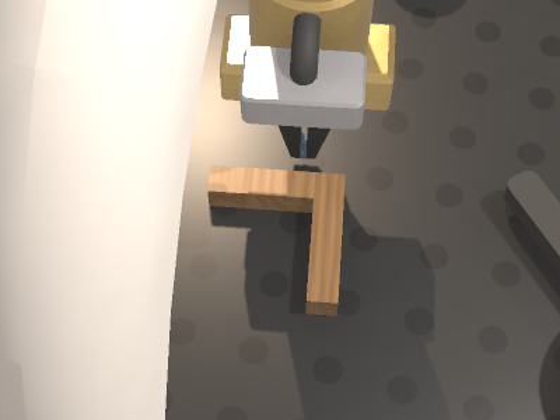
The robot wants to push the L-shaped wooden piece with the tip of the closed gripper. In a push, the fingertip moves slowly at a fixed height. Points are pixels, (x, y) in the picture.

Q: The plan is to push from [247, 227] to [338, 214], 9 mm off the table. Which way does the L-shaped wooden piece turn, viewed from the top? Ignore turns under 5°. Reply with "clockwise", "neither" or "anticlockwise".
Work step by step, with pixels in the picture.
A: In the picture, it goes mostly right.
The center of mass is at [298, 219].
The push's line passes through the center of mass.
Pushing right, through the center of mass, slides it with almost no turn.
Answer: neither
